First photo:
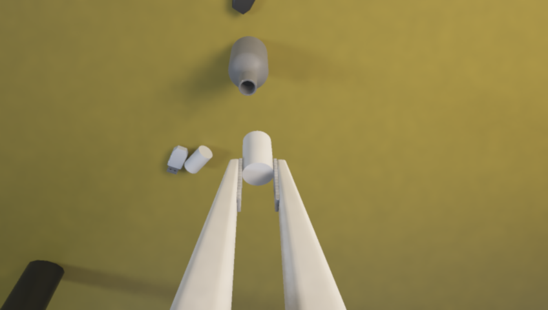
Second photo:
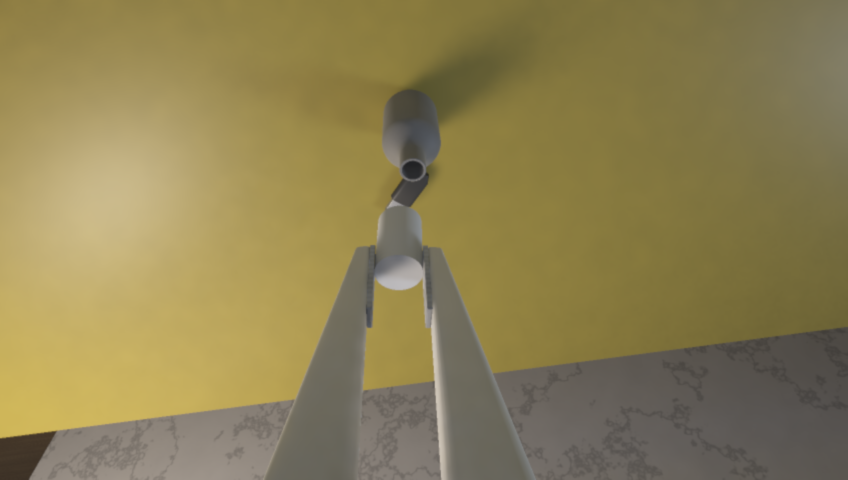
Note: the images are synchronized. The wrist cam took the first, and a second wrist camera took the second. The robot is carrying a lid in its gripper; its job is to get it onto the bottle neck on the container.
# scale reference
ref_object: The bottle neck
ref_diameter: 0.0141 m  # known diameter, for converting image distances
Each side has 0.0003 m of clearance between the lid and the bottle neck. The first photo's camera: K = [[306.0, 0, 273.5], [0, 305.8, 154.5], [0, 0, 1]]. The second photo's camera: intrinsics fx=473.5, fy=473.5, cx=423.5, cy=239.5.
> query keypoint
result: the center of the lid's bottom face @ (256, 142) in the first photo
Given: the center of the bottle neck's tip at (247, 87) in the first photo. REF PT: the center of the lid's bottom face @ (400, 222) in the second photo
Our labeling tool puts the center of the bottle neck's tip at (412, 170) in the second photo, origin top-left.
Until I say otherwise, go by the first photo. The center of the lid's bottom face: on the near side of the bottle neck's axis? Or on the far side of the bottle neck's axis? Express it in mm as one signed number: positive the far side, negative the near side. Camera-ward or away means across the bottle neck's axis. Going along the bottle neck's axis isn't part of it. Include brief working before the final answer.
The first photo: leading end at (256, 142), bottle neck at (247, 87)
The second photo: leading end at (400, 222), bottle neck at (412, 170)
Let g be the gap along the axis, d the offset away from the first photo's camera, and s the offset to the right in the first photo
s ≈ 7.2 mm
In the first photo it looks 33.8 mm out along the axis: 0.46 g + 0.89 d - 0.03 s = 33.8
In the second photo it looks 21.4 mm out along the axis: 0.53 g - 0.85 d - 0.08 s = 21.4
Solving: g = 56.2 mm, d = 9.2 mm
=> 9.2
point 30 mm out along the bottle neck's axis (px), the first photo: (246, 108)
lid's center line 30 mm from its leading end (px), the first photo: (258, 174)
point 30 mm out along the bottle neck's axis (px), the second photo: (414, 203)
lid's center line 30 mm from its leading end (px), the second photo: (398, 272)
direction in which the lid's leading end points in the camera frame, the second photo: [-0.02, -0.64, 0.77]
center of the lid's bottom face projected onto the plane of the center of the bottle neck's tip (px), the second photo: (399, 154)
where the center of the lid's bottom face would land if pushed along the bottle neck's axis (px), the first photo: (256, 98)
